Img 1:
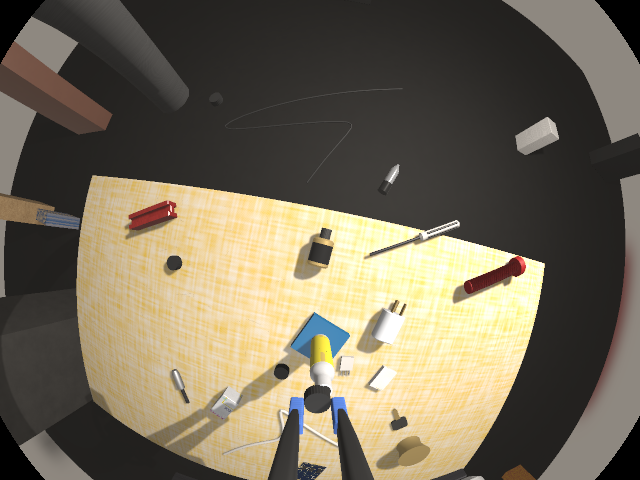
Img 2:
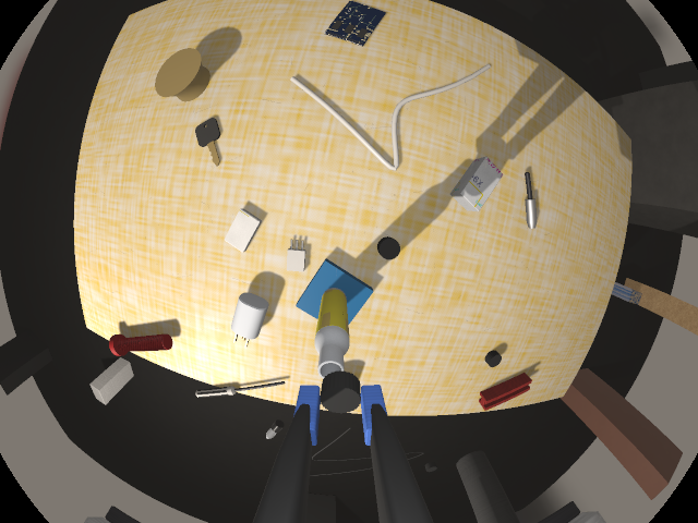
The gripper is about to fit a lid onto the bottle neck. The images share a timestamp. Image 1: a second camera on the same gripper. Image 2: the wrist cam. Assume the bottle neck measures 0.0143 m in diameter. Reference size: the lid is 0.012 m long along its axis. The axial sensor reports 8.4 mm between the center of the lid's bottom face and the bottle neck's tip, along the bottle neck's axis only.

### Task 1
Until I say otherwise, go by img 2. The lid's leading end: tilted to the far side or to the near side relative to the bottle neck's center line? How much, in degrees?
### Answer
2° to the near side
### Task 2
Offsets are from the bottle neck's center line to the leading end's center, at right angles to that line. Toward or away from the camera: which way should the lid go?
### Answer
Toward the camera
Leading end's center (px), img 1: [316, 395]
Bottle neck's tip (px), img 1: [323, 391]
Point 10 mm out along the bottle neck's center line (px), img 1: [324, 398]
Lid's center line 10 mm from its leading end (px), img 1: [317, 402]
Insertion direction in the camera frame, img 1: [-0.02, 0.05, 1.00]
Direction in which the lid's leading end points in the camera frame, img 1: [-0.06, 0.09, 0.99]
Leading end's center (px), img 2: [341, 384]
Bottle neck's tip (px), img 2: [330, 371]
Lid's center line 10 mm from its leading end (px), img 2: [340, 398]
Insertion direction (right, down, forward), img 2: [-0.04, -0.23, 0.97]
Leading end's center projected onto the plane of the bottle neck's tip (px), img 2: [340, 374]
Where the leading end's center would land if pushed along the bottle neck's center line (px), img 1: [316, 389]
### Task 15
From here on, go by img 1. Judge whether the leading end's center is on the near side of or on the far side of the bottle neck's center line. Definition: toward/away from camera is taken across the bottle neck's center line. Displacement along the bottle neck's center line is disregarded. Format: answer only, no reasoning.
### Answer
Near side
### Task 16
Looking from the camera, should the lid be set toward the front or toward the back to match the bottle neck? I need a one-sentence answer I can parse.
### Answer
It should be set toward the back.
